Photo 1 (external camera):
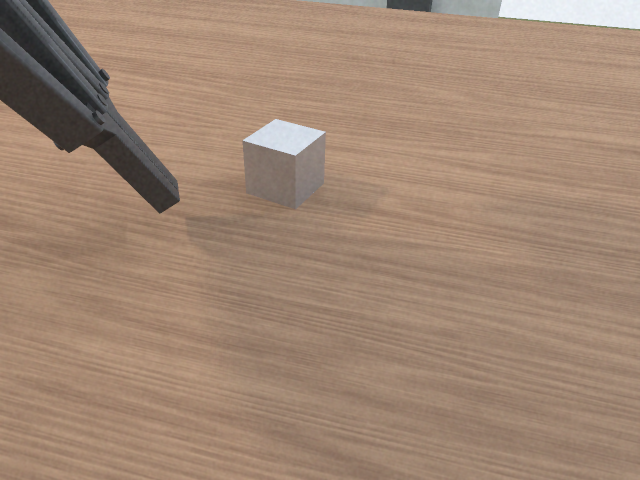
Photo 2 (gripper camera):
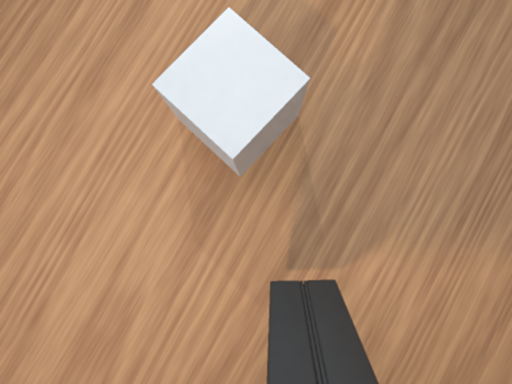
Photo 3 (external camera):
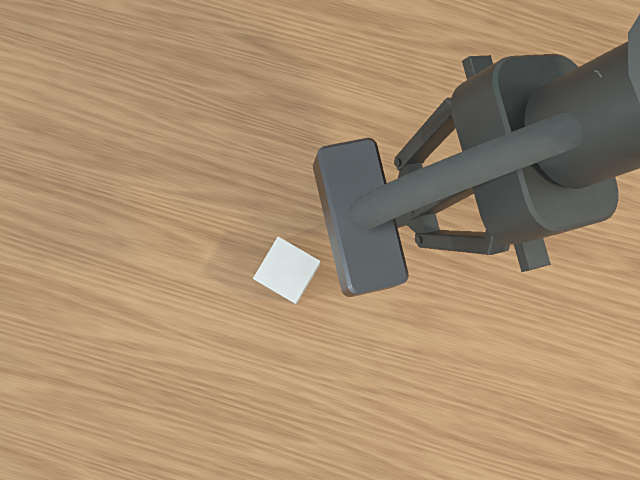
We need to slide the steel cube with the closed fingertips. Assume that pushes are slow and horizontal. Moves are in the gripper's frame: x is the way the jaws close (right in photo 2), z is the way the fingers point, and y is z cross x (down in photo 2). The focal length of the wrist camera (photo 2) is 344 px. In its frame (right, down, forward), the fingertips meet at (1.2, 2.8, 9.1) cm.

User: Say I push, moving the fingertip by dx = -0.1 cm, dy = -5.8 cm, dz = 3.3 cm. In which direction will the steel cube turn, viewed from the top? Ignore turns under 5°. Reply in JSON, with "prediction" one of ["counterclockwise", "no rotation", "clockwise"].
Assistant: {"prediction": "counterclockwise"}
